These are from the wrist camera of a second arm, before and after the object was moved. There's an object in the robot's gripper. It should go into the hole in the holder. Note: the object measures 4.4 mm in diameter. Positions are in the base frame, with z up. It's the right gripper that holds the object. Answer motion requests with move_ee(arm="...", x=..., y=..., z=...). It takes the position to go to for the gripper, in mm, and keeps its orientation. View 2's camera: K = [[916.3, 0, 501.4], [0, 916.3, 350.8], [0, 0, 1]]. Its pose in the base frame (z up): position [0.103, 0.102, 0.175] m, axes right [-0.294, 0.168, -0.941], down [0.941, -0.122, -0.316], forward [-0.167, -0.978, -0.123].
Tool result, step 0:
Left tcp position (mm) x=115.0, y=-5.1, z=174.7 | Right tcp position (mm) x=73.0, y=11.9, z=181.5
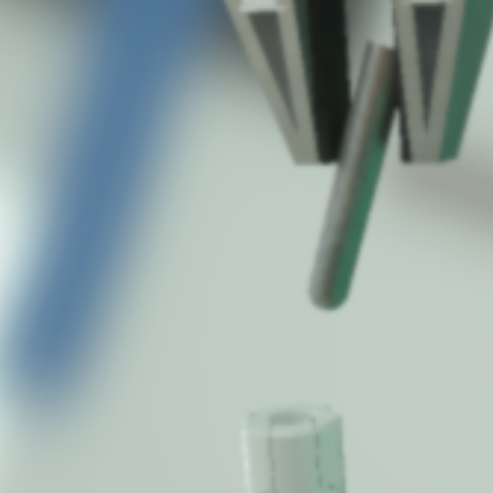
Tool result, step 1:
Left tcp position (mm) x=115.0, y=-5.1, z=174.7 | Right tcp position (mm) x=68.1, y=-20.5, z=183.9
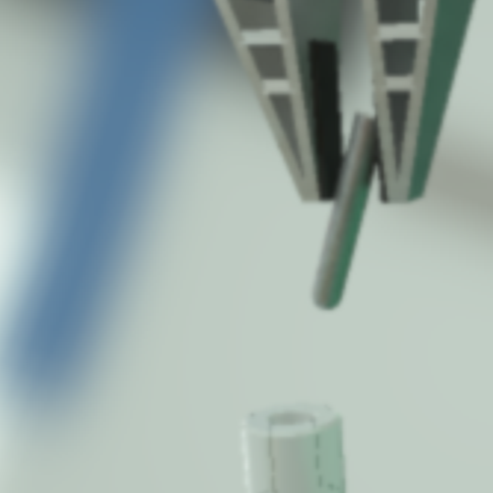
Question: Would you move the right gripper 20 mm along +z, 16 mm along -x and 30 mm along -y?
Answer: move_ee(arm="right", x=52.1, y=-50.5, z=203.9)
